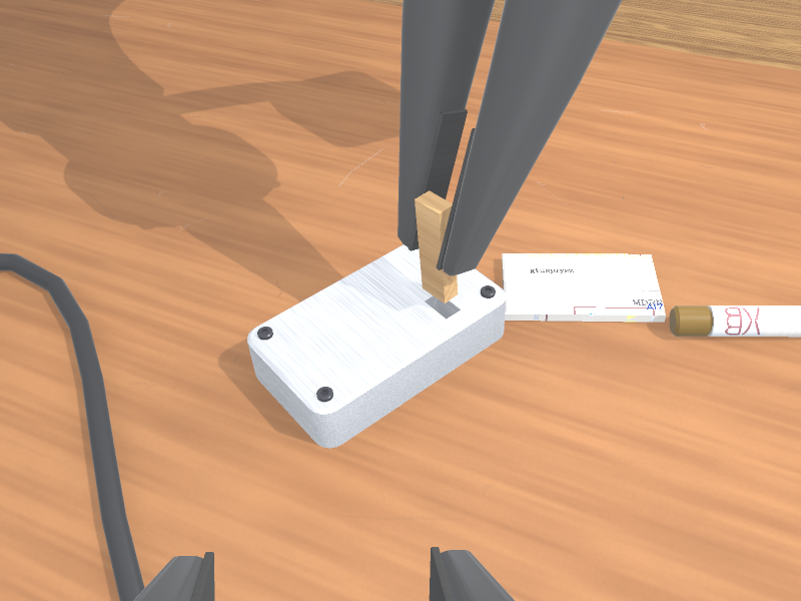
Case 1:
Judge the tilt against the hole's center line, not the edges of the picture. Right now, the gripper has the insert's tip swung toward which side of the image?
Right
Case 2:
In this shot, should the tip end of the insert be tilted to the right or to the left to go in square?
It should be tilted to the left.
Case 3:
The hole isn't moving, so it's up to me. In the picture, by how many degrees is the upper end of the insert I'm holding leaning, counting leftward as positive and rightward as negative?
2°
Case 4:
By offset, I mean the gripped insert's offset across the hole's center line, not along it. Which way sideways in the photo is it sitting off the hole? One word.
left
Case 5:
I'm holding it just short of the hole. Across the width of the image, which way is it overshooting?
To the left.
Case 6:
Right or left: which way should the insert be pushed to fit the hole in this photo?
It should be pushed to the right.
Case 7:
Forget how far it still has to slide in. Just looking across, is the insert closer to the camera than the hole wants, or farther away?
farther away
